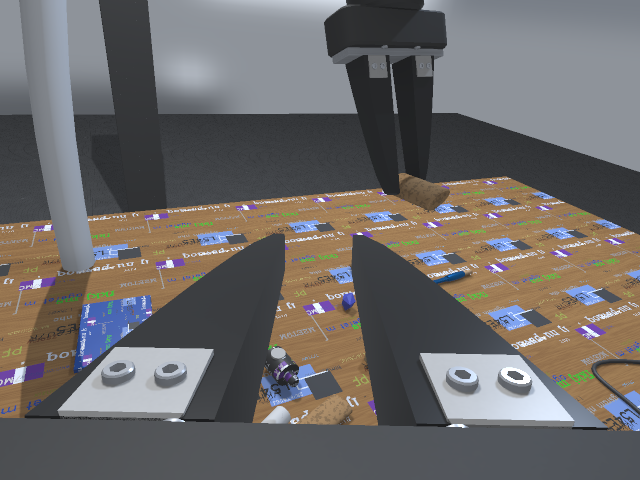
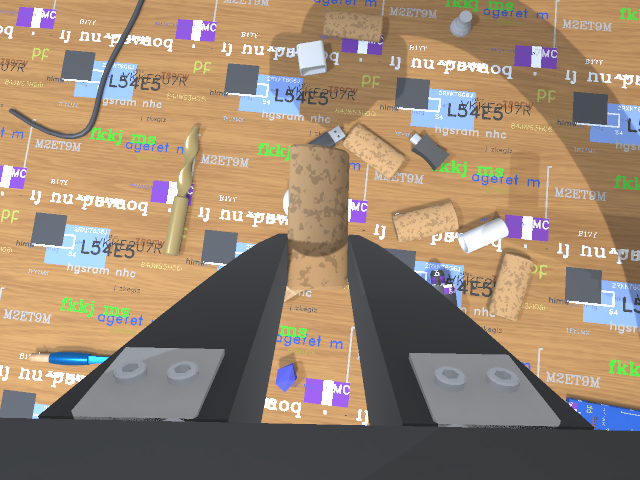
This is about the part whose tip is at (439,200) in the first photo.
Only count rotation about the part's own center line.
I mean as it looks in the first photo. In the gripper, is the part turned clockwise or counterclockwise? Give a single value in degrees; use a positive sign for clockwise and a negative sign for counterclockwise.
-28
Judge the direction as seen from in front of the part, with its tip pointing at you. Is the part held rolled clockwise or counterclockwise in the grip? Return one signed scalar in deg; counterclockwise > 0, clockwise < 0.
28
